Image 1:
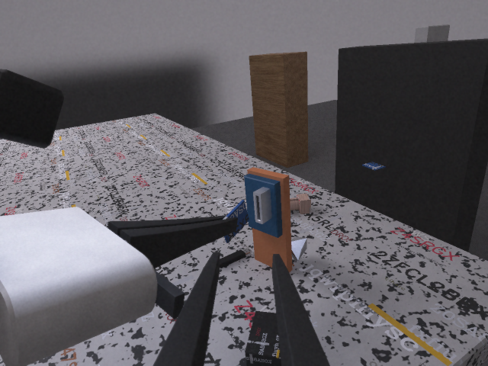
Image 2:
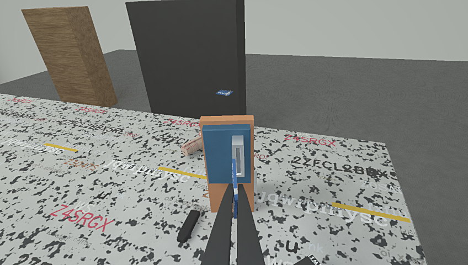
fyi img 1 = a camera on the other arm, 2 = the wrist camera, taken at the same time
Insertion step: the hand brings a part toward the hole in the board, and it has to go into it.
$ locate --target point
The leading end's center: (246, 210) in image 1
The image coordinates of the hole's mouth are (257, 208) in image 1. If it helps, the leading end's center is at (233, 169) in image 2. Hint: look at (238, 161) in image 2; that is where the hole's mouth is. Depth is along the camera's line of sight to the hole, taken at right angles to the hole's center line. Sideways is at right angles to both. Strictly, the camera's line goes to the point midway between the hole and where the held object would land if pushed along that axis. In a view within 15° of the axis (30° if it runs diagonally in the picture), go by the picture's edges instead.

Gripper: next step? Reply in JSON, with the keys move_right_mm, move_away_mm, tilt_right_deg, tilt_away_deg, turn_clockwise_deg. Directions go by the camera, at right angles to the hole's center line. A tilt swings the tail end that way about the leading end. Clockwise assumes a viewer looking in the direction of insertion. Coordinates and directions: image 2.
{"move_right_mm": 3.4, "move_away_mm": 2.5, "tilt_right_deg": -4, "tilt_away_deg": -14, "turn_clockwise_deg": -4}
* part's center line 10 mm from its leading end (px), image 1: (239, 216)
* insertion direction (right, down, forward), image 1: [0.68, -0.34, 0.66]
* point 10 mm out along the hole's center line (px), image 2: (238, 170)
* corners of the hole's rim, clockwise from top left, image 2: (235, 148), (239, 148), (240, 174), (237, 174)
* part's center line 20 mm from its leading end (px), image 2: (234, 193)
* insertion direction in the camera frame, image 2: [0.03, -0.51, 0.86]
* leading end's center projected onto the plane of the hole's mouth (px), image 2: (234, 158)
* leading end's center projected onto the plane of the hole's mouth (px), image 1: (255, 204)
